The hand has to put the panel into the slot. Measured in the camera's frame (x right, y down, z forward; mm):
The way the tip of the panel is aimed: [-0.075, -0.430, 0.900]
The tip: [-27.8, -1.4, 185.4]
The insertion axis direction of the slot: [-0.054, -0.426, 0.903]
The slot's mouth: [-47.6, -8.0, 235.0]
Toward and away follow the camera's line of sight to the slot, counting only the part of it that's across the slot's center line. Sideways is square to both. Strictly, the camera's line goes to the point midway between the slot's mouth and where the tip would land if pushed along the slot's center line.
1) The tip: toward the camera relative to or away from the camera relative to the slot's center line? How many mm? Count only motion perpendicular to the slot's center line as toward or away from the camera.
Toward, 20 mm
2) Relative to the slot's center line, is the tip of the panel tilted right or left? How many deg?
Left, 1°
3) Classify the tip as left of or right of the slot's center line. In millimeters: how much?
Right, 12 mm
